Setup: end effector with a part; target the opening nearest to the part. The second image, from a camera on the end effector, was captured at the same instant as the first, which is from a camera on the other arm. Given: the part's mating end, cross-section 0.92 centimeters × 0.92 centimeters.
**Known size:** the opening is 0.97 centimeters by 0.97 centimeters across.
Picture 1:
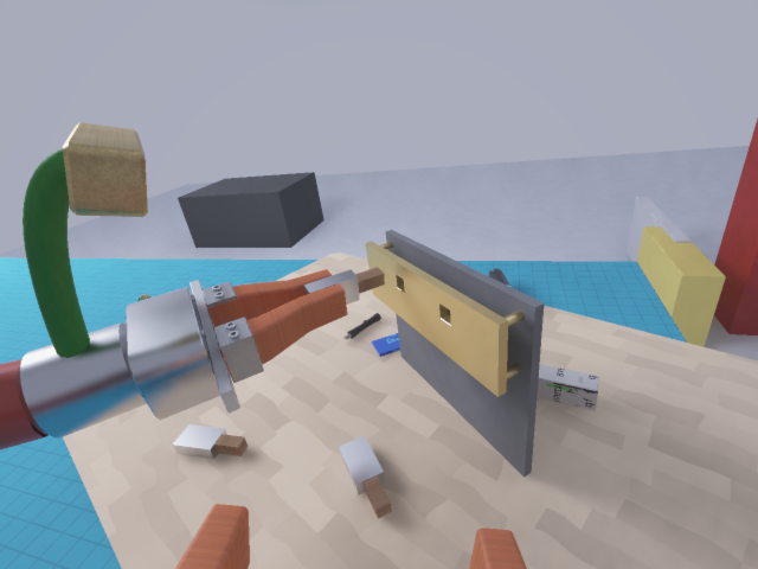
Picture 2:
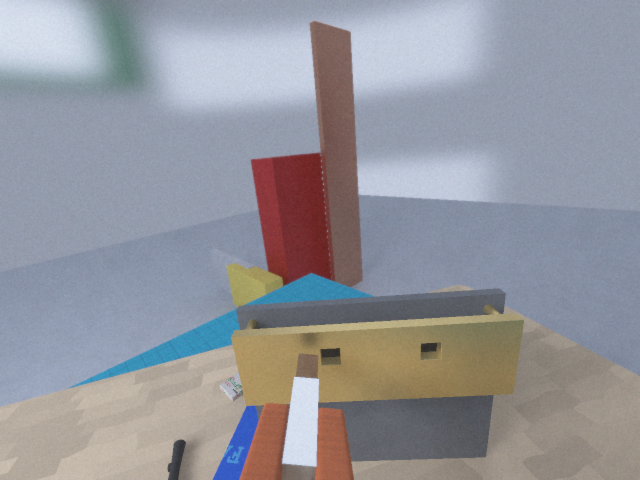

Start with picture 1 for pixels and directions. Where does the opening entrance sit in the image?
(400, 283)
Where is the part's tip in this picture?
(381, 275)
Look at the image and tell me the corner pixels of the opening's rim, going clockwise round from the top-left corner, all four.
(395, 274), (403, 279), (404, 292), (397, 287)
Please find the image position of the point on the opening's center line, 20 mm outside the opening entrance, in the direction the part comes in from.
(373, 293)
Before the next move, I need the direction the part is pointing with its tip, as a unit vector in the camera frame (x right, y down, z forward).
[0.87, -0.32, 0.37]
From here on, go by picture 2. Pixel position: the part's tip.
(307, 361)
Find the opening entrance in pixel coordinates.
(330, 357)
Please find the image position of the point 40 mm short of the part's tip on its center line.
(300, 447)
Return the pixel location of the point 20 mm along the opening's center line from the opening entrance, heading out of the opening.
(331, 389)
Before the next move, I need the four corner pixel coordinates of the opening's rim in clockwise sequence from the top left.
(320, 349), (339, 348), (341, 364), (322, 365)
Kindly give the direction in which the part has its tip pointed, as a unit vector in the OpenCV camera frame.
[0.03, -0.30, 0.95]
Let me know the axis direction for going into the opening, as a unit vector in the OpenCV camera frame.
[0.03, -0.30, 0.95]
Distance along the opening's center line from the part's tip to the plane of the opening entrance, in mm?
8.0 mm
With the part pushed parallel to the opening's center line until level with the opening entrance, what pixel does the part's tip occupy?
(308, 350)
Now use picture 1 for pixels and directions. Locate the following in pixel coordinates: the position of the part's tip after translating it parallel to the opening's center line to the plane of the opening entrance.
(391, 271)
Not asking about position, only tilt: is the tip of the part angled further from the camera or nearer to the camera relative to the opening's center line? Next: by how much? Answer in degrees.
0°
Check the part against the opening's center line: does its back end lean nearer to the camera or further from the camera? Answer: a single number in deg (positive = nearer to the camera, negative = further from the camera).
0
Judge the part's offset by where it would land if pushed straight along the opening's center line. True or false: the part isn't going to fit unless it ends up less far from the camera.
True
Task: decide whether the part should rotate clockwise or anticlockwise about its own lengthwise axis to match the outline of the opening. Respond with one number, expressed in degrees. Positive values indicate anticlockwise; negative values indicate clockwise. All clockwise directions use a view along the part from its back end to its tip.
10
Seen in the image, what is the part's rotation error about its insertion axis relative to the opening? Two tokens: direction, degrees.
clockwise 10
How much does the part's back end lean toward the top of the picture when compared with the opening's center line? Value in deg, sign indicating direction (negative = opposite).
0
